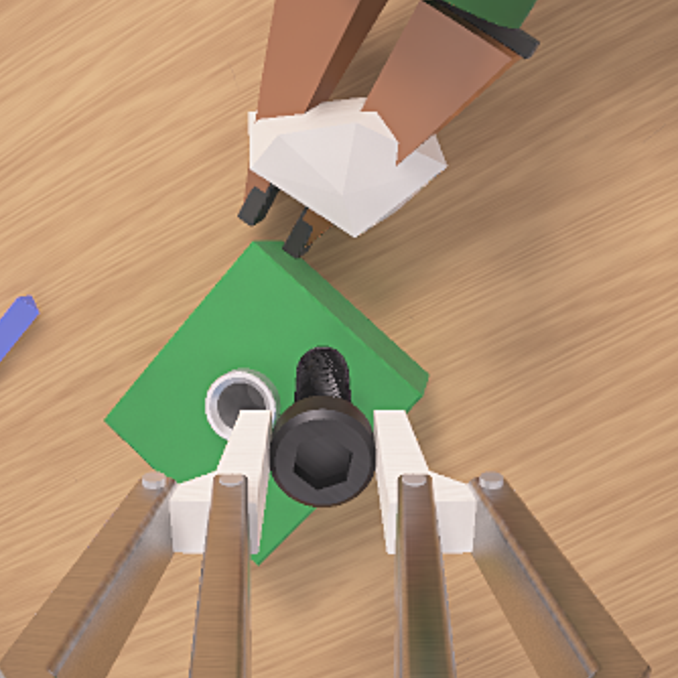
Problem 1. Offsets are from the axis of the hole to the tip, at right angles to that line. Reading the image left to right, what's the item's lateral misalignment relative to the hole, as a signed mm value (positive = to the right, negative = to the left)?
+28.4 mm

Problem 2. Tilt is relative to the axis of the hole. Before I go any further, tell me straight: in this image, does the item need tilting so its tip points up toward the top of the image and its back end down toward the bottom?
No

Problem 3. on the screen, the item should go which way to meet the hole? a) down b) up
a

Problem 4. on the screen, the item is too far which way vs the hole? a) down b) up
b

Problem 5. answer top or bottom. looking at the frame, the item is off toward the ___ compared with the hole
top

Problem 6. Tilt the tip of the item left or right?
Right

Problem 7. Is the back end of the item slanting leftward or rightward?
It slants rightward.
